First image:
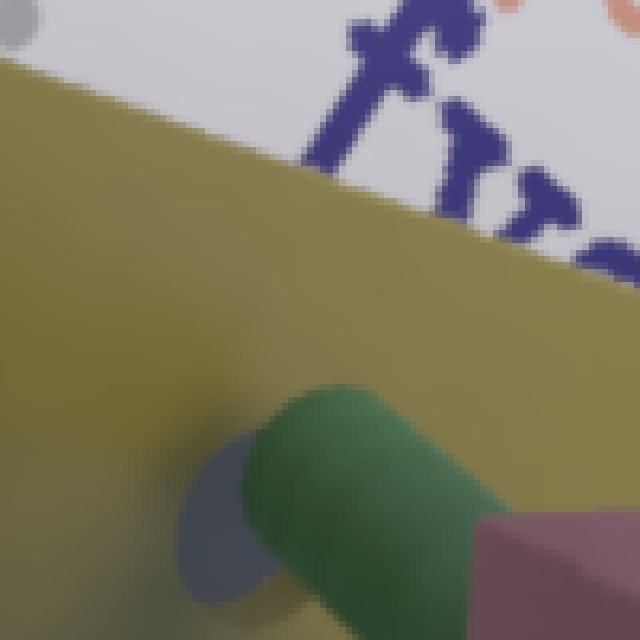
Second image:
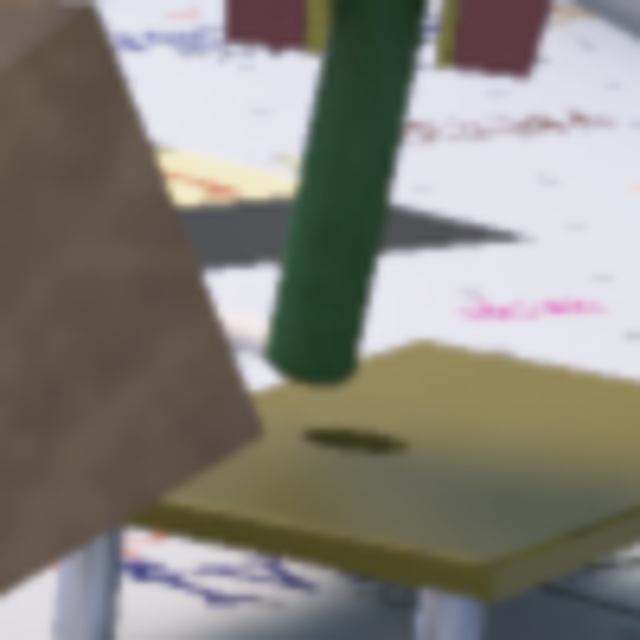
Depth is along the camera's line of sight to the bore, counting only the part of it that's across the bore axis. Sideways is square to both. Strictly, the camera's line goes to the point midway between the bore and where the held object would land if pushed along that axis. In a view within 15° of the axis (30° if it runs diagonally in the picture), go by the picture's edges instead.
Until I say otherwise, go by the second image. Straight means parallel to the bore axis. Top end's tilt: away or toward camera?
toward
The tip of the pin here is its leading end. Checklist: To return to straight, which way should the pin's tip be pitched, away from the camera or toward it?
The tip should be pitched 7° toward the camera.
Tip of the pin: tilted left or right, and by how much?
Left by 5°
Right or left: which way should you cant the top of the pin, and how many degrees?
Left, 5 degrees
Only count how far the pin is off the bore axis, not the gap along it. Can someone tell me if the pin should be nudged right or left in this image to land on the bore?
It should be nudged right.
